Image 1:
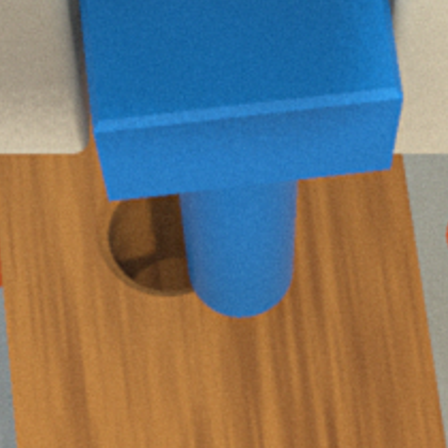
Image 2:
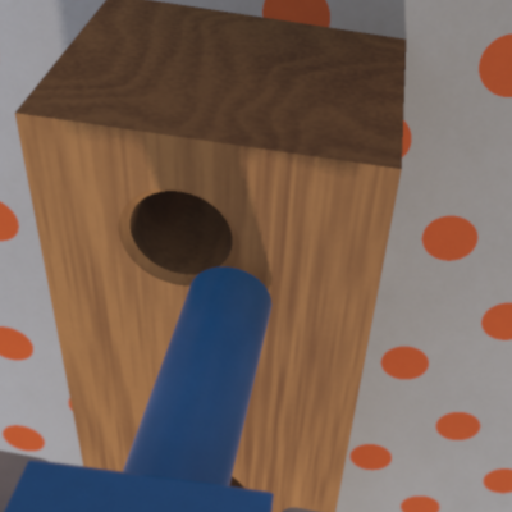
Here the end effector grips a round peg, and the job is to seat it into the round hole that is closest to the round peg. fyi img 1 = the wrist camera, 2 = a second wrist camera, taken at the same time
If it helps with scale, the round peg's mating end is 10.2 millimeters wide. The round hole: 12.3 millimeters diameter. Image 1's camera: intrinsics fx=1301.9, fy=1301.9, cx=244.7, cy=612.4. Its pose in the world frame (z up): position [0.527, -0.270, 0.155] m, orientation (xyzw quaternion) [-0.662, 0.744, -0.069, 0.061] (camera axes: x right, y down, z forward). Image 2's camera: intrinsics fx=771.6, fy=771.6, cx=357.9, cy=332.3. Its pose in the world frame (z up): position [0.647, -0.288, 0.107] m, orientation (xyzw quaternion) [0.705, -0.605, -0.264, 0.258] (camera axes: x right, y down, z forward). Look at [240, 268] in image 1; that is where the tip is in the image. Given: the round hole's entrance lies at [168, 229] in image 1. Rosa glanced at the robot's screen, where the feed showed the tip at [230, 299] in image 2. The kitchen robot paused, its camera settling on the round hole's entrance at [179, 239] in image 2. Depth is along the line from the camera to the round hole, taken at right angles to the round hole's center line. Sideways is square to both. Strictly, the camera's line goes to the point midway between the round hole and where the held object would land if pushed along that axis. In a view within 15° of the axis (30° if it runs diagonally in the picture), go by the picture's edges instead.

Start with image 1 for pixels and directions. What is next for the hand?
Move the round peg 6.9 mm left and 5.8 mm farther from the camera. Then push it straight in.
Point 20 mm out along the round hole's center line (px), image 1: [154, 117]
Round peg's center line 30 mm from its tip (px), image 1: [234, 88]
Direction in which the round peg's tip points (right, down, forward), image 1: [0.01, 0.19, 0.98]
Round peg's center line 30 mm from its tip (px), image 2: [168, 507]
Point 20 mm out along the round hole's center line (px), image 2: [133, 359]
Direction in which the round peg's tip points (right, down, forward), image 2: [0.07, -0.68, 0.73]
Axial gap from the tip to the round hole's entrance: 2.5 mm
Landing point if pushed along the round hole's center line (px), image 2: [234, 286]
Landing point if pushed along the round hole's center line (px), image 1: [241, 279]
